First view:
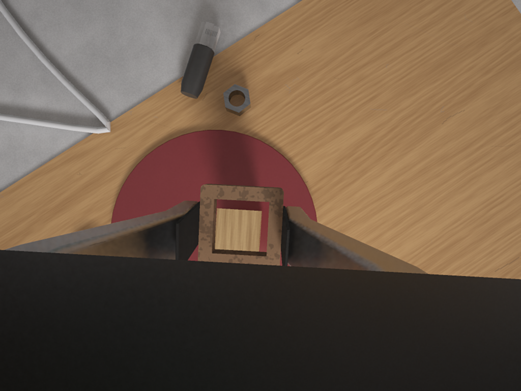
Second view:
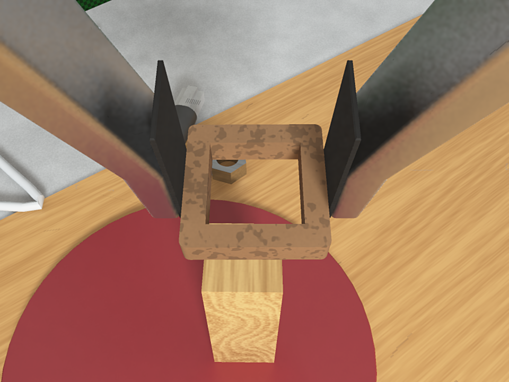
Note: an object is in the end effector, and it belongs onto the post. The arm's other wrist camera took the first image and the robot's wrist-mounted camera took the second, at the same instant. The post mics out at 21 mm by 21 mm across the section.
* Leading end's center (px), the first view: [241, 224]
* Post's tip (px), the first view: [237, 231]
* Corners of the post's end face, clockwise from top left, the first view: [217, 208], [261, 211], [258, 255], [213, 252]
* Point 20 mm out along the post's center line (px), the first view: [234, 234]
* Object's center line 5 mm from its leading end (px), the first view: [240, 226]
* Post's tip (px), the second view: [243, 256]
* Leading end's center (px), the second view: [255, 196]
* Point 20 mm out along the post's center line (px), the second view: [242, 214]
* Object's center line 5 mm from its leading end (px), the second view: [255, 186]
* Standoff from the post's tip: 2.1 cm
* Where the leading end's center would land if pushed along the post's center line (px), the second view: [254, 242]
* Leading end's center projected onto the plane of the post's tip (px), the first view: [244, 223]

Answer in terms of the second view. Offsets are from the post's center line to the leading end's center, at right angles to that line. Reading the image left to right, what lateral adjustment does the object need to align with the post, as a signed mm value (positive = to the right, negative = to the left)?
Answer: -3 mm

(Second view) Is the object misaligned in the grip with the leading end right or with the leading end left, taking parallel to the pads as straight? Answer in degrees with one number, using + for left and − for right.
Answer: 0

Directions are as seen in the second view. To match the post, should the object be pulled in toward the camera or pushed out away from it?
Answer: Pulled in

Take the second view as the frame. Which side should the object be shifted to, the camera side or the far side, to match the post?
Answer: The camera side, 4 mm.

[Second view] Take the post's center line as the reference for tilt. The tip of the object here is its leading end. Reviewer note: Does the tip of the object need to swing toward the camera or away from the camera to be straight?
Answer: The tip needs to swing 7° toward the camera.
